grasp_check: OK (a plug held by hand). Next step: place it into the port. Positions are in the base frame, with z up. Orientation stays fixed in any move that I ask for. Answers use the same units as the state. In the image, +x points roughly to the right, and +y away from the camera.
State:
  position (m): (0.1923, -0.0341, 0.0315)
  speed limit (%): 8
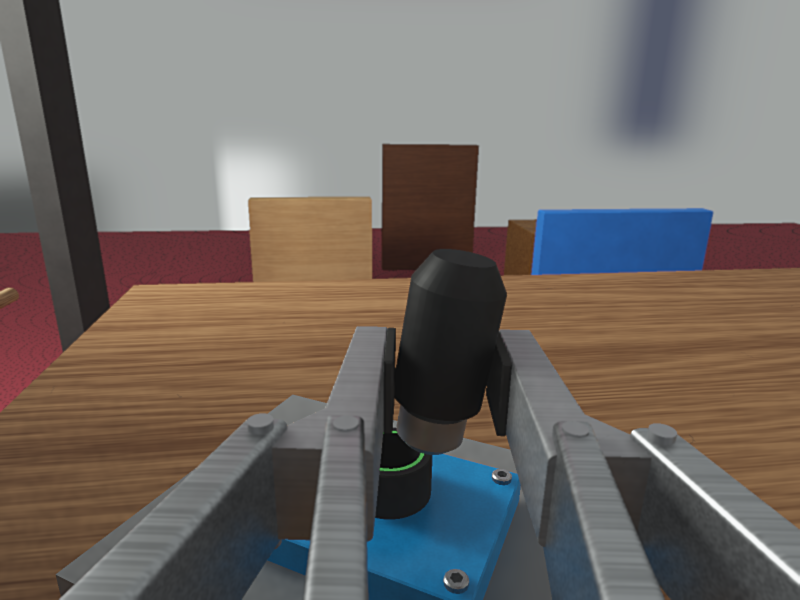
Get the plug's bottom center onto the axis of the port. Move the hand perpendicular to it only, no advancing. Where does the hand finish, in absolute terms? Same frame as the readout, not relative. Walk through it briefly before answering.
Now at (0.1923, -0.0341, 0.0315)
Move by (-0.0111, 0.0138, 0.0000)
x: 0.1923 - 0.0111 = 0.1812
y: -0.0341 + 0.0138 = -0.0203
z: 0.0315 + 0.0000 = 0.0315
So: (0.1812, -0.0203, 0.0315)

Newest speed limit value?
8%
